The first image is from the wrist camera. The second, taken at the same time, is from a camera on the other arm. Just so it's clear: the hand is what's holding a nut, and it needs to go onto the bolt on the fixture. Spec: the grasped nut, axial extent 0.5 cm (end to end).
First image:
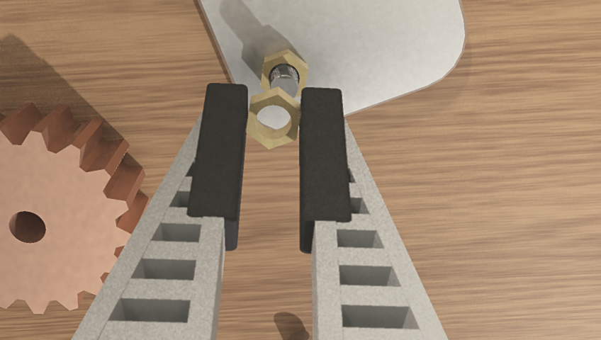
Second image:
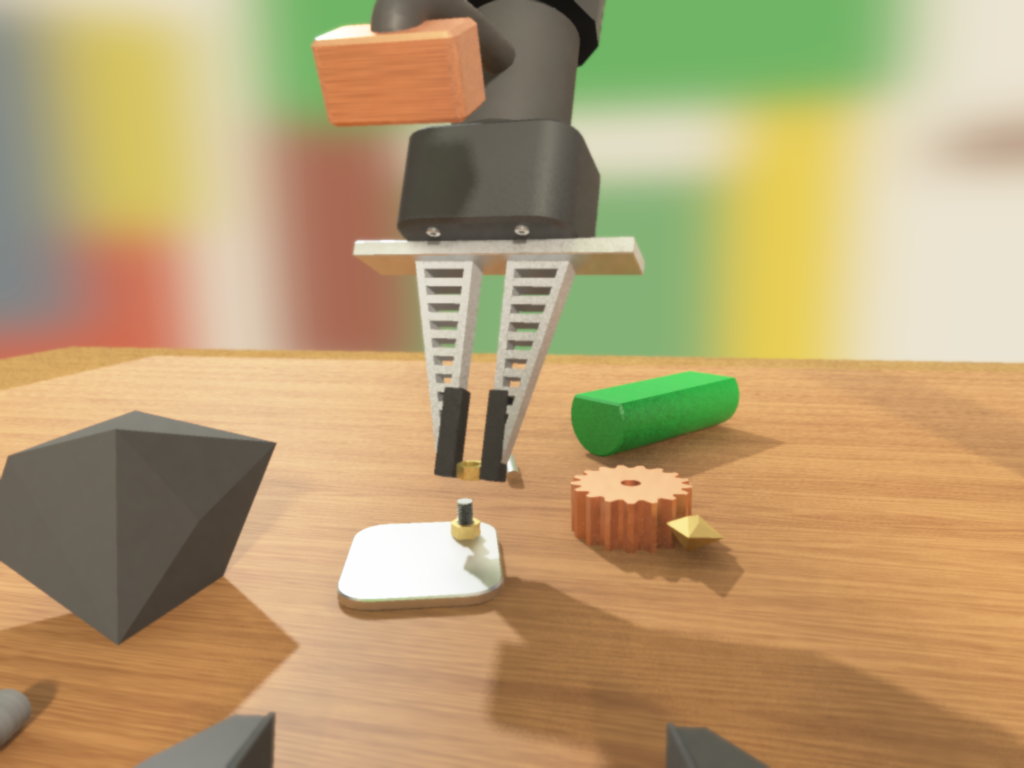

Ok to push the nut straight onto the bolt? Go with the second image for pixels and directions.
Not yet. Move the nut 0.28 cm to the left and 0.16 cm toward the viewer. Then push it straight on.
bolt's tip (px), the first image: (284, 88)
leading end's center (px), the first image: (273, 113)
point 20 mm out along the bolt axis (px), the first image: (284, 120)
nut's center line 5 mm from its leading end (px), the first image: (273, 122)
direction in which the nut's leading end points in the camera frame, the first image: [-0.03, -0.42, 0.91]
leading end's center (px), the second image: (471, 477)
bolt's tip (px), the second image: (464, 501)
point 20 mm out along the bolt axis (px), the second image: (462, 448)
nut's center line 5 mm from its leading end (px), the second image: (471, 464)
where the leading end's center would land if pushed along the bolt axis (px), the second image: (472, 499)
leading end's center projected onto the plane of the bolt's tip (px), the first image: (274, 100)
